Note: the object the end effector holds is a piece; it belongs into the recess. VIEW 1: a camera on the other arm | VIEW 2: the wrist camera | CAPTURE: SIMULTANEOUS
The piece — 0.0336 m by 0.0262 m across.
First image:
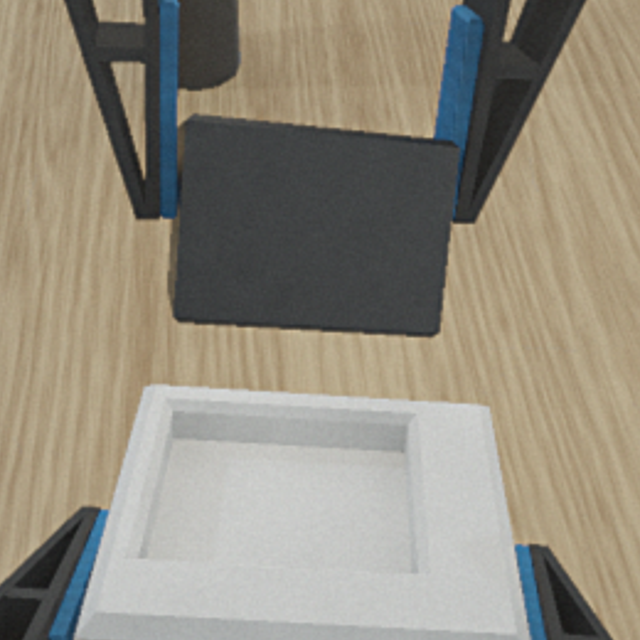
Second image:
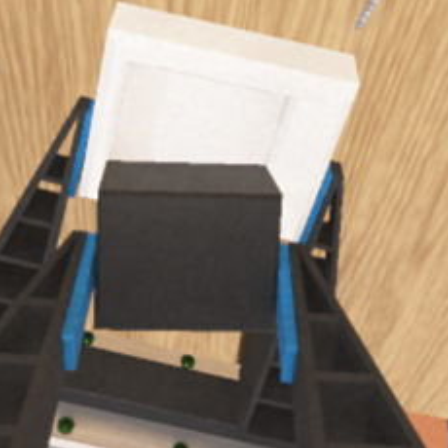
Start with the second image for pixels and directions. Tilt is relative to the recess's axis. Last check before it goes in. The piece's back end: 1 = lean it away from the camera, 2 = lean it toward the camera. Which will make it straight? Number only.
1
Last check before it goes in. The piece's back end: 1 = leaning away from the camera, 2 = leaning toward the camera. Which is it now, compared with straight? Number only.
2
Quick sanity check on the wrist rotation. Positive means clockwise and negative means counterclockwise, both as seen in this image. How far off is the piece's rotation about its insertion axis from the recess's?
-10°
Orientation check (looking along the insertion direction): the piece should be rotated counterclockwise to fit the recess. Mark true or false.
False
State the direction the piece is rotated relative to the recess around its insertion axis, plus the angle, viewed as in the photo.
counterclockwise, 10°
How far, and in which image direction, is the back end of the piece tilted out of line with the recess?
4° to the right
